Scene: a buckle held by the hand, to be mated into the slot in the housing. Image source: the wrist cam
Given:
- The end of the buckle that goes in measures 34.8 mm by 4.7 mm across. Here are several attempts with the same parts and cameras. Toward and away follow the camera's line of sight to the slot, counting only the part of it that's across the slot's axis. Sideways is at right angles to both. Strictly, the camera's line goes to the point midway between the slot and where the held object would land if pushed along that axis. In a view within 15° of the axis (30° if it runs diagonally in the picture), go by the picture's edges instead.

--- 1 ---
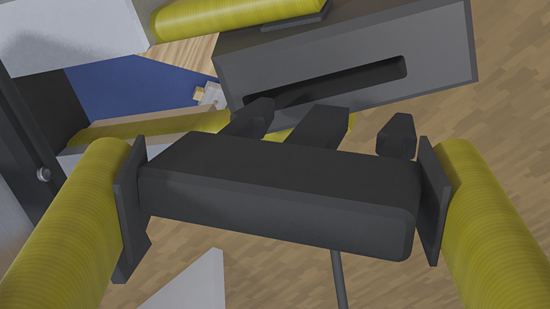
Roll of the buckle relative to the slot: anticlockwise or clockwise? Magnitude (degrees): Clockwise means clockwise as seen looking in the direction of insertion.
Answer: 16° clockwise
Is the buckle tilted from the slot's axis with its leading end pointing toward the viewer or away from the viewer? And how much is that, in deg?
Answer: 10° away
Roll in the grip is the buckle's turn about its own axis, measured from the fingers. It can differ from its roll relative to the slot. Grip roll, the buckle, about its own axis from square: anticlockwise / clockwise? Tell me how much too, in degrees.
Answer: 1° clockwise
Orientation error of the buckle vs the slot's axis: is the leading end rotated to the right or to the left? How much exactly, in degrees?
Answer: 16° right

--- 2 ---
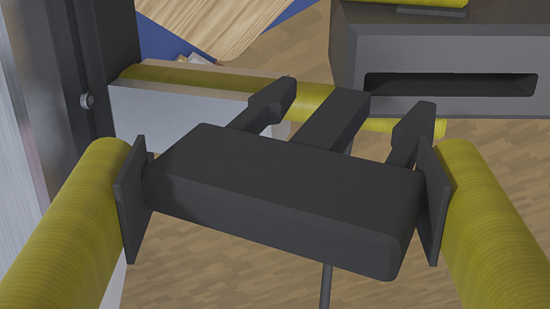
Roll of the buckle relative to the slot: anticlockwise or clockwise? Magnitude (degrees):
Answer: 0°
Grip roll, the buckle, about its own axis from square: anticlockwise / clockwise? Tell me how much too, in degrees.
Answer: 0°
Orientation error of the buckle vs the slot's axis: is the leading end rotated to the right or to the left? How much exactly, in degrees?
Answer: 22° right

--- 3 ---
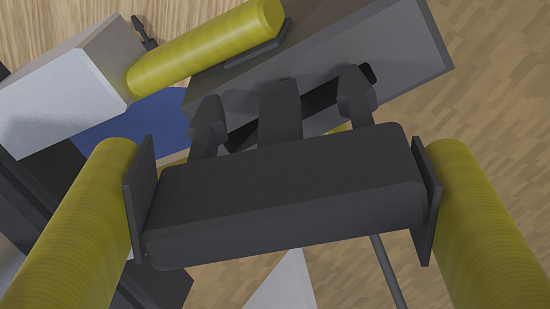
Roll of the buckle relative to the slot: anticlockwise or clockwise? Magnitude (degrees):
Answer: 16° clockwise
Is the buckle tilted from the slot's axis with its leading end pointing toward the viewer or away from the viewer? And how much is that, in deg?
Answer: 2° toward
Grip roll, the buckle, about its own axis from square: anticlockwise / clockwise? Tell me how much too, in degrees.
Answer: 13° anticlockwise
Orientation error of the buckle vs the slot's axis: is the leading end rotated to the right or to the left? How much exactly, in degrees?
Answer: 0°

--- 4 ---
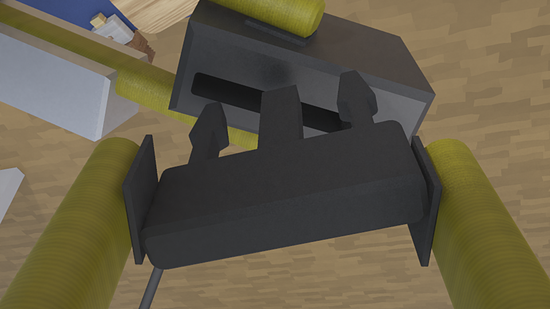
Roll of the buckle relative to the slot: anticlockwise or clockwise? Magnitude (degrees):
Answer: 32° anticlockwise
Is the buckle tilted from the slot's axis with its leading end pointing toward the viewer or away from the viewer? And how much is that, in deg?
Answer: 0°
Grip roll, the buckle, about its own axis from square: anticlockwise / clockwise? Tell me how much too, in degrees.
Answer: 14° anticlockwise
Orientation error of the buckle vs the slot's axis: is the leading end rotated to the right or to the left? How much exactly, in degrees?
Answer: 0°

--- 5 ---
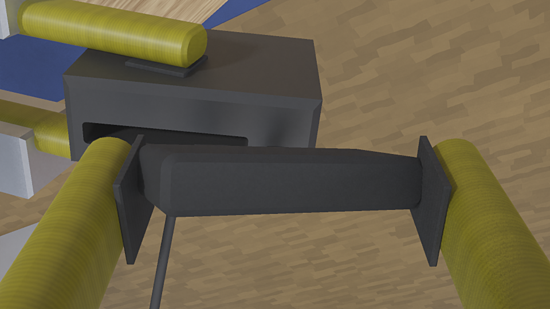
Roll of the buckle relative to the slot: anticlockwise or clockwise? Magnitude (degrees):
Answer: 3° clockwise
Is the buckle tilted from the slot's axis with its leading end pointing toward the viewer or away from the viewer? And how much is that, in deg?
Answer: 31° away
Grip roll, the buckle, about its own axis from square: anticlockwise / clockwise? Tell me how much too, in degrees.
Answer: 3° clockwise
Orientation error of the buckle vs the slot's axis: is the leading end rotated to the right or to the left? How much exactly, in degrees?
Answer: 16° left

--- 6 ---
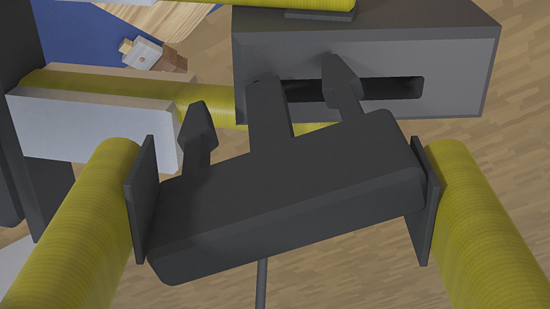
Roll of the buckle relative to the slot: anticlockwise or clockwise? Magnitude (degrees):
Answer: 18° anticlockwise
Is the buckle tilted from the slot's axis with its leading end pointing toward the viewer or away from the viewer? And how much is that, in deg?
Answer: 1° toward
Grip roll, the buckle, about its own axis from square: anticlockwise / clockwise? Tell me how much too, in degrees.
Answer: 19° anticlockwise
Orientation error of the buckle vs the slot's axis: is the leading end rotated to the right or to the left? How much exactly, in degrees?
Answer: 1° left

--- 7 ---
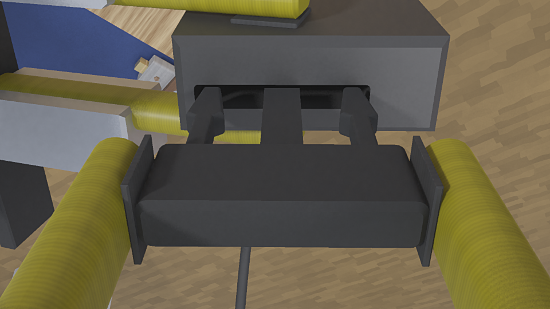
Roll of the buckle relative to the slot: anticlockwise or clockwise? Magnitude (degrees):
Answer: 0°
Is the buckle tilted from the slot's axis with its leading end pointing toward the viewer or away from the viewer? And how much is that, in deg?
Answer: 0°
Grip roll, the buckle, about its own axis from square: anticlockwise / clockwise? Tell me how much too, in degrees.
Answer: 0°
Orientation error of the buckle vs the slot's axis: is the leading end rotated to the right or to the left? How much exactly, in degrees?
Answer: 0°

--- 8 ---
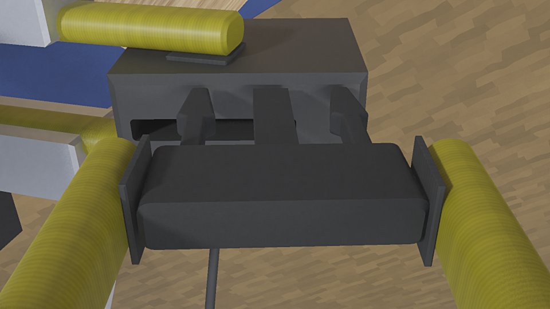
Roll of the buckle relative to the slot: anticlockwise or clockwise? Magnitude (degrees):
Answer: 2° clockwise
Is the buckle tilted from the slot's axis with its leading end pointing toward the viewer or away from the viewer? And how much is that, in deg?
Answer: 1° away
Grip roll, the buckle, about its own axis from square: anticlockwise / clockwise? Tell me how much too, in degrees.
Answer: 1° clockwise
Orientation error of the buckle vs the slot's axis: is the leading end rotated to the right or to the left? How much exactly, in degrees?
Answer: 4° left
